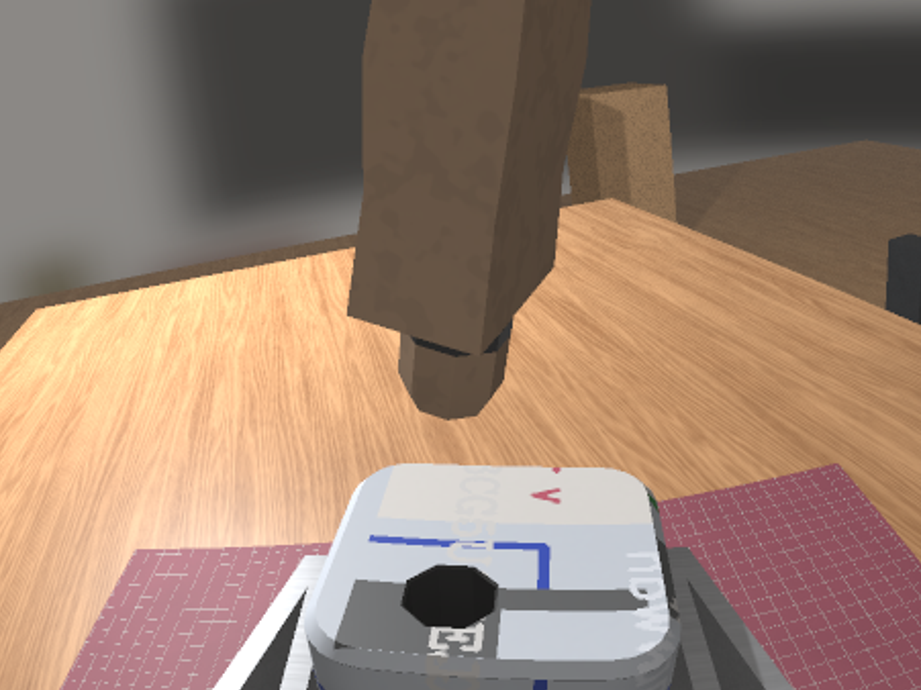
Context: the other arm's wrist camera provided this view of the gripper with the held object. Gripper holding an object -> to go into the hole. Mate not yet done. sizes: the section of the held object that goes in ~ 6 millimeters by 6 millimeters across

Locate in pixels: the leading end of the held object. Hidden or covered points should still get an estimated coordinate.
(448, 397)
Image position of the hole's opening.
(450, 595)
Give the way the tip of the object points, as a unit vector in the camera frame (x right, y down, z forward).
[-0.11, 0.93, 0.36]
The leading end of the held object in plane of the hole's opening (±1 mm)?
no
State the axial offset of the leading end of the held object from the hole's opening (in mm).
18.3 mm
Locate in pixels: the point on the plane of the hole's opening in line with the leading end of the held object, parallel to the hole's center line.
(457, 609)
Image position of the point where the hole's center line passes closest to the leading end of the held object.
(439, 385)
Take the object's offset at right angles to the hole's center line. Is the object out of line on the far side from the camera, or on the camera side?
On the camera side, 1.6 mm.
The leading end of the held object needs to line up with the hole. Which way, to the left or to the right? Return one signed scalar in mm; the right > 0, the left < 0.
-0.5
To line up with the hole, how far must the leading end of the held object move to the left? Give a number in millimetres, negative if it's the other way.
+0.5
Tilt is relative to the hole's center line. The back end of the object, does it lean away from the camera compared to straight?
No
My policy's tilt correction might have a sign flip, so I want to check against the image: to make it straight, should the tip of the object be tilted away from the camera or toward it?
The tip should be tilted toward the camera.
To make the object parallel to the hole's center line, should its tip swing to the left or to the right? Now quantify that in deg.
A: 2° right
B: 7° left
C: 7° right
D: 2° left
C
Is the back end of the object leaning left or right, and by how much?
Right, 7°
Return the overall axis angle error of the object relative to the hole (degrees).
9°
